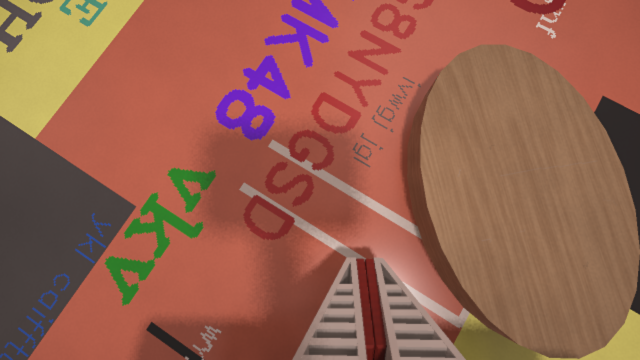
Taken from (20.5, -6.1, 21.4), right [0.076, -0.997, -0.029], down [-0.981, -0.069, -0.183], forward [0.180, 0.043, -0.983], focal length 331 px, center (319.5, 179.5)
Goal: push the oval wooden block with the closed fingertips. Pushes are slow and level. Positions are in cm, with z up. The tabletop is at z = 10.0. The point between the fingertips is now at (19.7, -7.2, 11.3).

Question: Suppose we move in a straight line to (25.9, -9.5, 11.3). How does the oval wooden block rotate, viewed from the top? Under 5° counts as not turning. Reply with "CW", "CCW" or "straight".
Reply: CW
